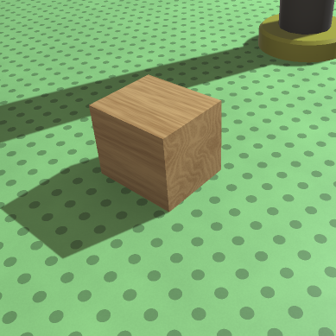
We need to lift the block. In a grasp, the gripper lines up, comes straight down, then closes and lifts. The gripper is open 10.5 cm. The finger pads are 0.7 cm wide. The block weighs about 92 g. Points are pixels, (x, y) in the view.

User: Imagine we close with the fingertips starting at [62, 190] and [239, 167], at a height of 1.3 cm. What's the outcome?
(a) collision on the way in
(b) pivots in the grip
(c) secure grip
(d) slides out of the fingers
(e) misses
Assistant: d
